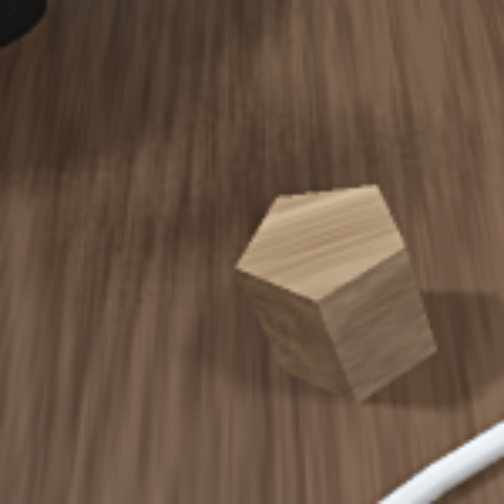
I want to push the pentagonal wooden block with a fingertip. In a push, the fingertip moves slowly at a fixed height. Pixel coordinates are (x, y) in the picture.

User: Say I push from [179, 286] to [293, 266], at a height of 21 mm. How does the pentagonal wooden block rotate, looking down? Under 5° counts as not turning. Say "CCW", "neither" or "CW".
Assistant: CW

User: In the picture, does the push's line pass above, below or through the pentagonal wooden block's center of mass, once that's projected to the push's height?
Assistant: Above it

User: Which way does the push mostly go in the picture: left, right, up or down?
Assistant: right
